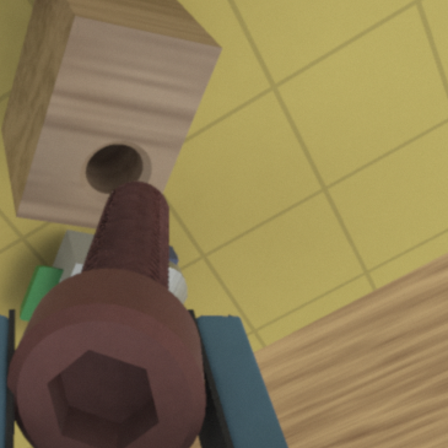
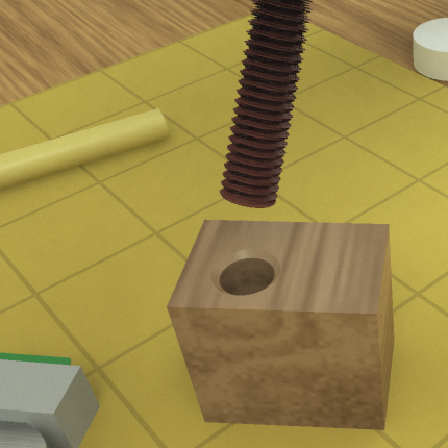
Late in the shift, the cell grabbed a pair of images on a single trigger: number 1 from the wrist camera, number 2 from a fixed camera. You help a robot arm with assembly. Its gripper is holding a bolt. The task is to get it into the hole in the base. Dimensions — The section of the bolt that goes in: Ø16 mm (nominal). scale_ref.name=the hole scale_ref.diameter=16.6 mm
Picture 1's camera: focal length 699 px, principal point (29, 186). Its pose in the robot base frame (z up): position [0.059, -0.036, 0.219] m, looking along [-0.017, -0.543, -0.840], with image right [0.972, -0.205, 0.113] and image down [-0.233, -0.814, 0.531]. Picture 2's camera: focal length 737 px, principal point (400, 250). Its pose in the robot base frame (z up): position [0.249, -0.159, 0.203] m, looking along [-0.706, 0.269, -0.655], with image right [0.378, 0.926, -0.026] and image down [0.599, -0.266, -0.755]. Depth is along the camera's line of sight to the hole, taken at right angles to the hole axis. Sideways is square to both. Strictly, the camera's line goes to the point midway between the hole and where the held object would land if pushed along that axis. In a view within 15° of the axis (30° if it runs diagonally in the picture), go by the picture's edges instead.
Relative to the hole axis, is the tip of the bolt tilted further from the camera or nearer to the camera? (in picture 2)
nearer
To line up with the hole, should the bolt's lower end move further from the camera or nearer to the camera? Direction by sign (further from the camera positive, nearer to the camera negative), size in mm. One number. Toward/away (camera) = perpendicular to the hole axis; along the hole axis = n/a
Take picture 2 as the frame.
-0.3
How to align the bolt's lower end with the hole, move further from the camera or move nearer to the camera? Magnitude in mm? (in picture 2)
nearer, 0.3 mm
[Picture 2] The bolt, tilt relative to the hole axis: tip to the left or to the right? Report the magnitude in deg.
left, 20 degrees
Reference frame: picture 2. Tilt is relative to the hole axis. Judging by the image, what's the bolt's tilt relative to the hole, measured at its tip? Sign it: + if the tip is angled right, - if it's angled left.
-20°
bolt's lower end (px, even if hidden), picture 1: (136, 211)
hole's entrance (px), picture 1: (115, 173)
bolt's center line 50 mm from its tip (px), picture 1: (123, 284)
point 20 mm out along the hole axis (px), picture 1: (132, 213)
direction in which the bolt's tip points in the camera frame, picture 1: [0.19, -0.23, 0.95]
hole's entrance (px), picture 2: (245, 271)
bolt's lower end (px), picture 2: (247, 198)
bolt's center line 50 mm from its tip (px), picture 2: (280, 15)
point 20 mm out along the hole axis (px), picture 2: (234, 219)
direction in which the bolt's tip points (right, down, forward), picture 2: [-0.24, 0.91, 0.33]
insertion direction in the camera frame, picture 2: [0.03, 0.76, 0.66]
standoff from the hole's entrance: 25.8 mm
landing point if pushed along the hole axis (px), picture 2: (261, 267)
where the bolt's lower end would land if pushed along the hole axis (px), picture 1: (114, 158)
